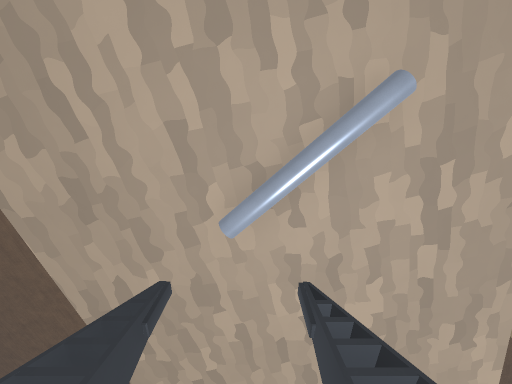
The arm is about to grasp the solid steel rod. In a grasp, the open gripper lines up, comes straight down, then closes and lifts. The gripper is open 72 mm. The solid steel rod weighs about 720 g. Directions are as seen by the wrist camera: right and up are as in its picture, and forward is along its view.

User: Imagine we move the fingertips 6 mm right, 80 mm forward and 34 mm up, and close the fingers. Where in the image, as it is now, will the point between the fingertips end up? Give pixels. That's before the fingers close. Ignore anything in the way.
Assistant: (250, 212)

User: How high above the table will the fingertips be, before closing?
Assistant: 19 mm

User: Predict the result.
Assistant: It slips out of the fingers as they lift.
